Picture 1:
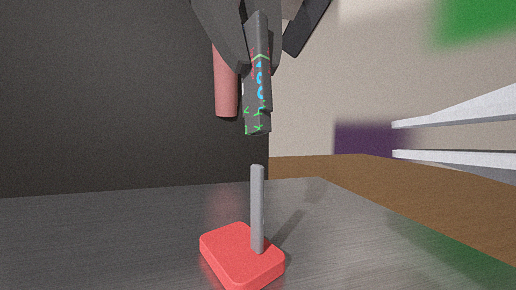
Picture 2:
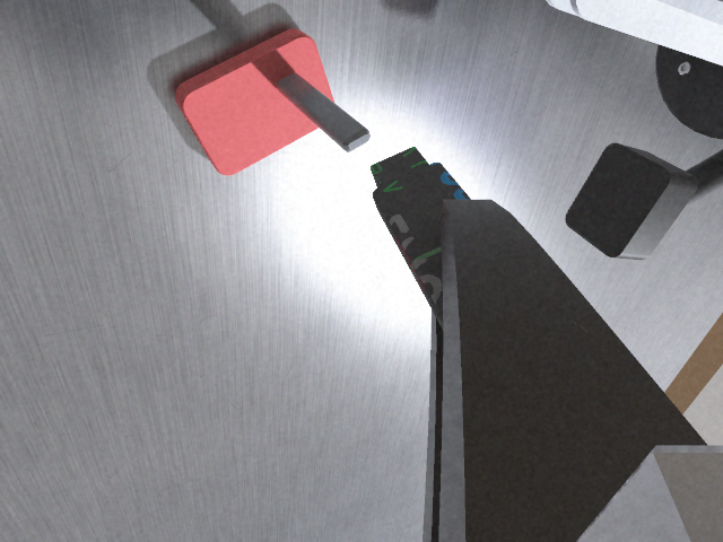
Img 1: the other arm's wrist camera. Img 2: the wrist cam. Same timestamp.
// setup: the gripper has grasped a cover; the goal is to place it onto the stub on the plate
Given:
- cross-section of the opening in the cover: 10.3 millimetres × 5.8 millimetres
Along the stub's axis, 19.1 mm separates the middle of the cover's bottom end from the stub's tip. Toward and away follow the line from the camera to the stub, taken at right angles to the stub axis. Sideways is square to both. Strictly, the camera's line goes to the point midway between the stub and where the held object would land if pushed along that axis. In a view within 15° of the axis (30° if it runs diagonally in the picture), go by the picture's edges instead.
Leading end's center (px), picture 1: (258, 133)
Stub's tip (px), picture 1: (257, 164)
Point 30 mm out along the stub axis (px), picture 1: (257, 114)
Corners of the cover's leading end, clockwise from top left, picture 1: (244, 134), (259, 130), (272, 131), (257, 136)
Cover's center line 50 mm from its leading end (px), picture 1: (254, 55)
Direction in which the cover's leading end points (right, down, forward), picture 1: [0.05, 0.99, -0.14]
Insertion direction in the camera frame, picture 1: [-0.01, 0.99, 0.10]
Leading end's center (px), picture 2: (396, 169)
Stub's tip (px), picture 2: (358, 142)
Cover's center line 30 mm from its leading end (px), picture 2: (435, 226)
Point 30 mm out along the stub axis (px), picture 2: (413, 188)
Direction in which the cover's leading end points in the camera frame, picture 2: [-0.26, -0.60, 0.76]
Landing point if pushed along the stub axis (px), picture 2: (363, 141)
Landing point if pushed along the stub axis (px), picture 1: (258, 165)
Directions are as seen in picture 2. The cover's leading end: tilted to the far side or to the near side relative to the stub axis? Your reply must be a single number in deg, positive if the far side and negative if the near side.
+12
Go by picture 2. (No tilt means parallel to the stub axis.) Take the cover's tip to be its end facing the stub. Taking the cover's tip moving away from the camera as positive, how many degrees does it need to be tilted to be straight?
-12°
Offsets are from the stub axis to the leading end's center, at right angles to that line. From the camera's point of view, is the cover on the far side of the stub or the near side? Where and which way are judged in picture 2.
The far side
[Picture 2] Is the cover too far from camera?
Yes
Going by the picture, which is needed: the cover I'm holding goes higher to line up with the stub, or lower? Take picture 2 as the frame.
lower
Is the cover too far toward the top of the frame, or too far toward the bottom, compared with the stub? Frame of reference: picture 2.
Too far toward the top
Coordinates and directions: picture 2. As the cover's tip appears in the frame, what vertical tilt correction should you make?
Tip tilted down
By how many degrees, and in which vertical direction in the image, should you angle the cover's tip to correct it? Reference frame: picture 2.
9° down
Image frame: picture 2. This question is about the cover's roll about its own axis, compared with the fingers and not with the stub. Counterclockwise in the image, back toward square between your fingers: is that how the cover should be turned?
No
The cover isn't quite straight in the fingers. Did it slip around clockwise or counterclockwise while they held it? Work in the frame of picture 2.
It slipped around counterclockwise, 17 degrees.
